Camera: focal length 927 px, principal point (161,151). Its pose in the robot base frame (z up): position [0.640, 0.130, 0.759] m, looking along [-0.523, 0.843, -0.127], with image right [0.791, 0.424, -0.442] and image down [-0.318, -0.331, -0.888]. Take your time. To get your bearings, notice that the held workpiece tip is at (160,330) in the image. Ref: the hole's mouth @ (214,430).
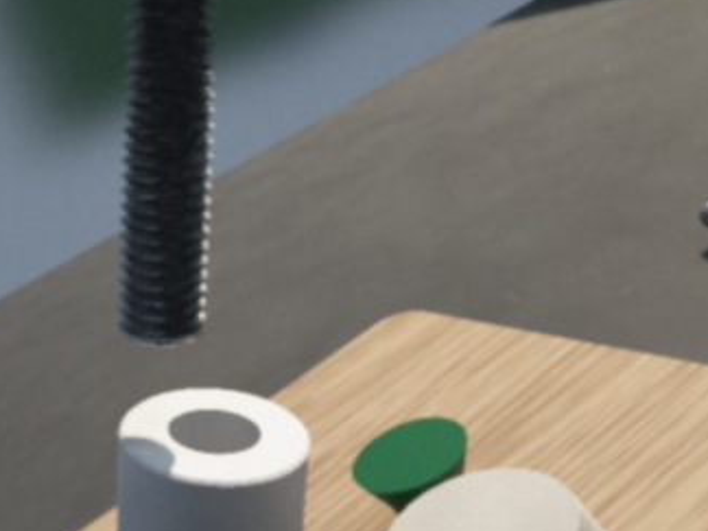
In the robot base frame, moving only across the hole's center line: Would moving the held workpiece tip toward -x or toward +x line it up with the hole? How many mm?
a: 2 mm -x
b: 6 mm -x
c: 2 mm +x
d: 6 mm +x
d

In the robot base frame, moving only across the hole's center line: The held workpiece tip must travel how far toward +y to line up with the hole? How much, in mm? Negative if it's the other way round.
+2

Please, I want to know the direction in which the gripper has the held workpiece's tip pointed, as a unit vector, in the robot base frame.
[-0.44, -0.18, -0.88]

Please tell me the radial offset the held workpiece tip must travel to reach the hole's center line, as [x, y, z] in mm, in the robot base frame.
[5.6, 1.8, -3.2]

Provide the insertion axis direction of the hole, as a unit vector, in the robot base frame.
[-0.44, -0.18, -0.88]

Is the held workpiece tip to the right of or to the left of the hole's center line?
left

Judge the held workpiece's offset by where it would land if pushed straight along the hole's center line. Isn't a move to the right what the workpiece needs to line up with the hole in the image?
Yes
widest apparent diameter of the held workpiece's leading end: 85 px
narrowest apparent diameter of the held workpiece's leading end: 33 px
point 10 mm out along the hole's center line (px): (218,348)
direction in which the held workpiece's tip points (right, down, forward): [-0.04, 0.98, 0.20]
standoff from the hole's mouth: 11 mm
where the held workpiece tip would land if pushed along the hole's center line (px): (156,424)
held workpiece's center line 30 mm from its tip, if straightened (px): (170,64)
